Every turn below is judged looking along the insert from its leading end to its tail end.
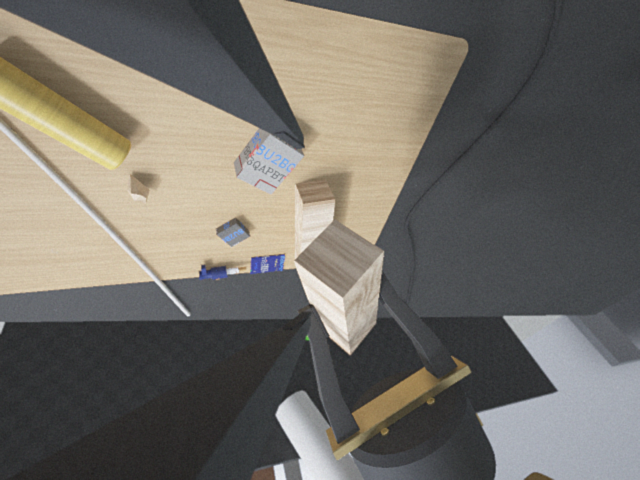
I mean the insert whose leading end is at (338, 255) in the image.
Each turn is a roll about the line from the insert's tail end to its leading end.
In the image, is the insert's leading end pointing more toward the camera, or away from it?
toward
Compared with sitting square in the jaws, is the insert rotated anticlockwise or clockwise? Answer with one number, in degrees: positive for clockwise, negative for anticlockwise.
-20
